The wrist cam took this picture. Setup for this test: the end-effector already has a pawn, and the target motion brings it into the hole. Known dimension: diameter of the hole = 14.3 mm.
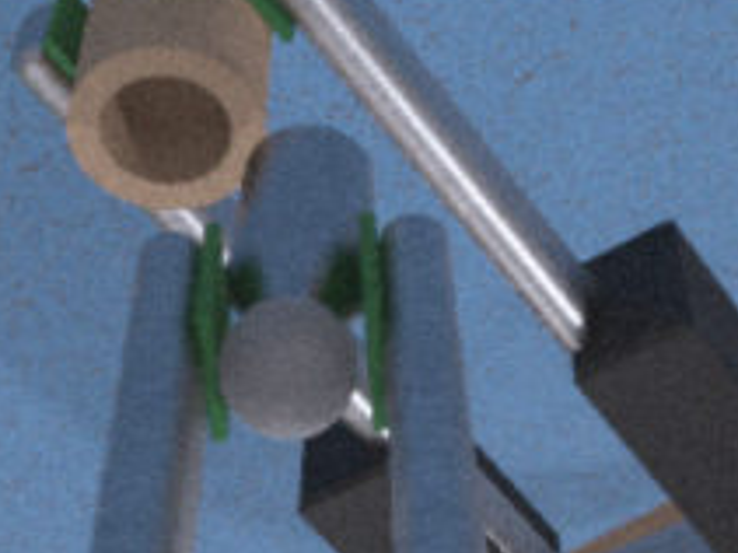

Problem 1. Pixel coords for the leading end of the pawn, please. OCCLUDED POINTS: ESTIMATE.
[309, 181]
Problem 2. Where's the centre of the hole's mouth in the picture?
[165, 131]
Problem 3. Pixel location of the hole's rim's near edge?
[169, 75]
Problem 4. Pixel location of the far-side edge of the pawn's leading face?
[302, 234]
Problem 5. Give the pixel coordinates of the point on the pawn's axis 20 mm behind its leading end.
[297, 284]
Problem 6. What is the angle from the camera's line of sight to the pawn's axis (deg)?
28.5
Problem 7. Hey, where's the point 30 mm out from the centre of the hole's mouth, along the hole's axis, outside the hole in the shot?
[138, 318]
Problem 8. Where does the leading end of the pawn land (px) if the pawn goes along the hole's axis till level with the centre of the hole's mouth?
[311, 123]
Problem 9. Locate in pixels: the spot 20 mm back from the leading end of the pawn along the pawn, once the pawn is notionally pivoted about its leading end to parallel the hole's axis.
[304, 311]
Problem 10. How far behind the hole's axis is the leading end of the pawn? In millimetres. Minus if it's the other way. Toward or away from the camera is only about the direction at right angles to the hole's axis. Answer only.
-3
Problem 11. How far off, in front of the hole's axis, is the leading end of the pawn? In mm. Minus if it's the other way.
3
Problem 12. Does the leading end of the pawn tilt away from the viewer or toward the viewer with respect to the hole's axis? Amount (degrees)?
8.7° away
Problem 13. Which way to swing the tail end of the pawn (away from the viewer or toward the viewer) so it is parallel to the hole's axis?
Away
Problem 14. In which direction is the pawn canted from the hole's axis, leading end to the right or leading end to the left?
Right
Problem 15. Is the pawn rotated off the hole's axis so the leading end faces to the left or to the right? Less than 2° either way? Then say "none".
Right
